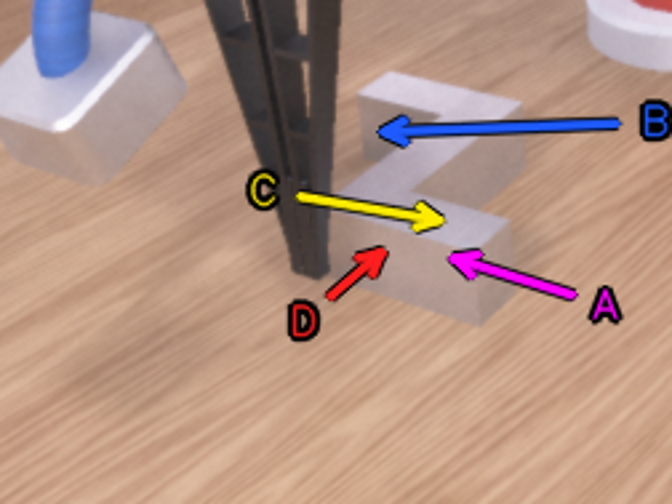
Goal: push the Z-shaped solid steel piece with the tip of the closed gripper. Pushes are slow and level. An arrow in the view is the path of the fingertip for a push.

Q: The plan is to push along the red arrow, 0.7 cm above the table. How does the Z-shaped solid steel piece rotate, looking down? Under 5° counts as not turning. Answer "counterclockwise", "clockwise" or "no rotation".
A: no rotation
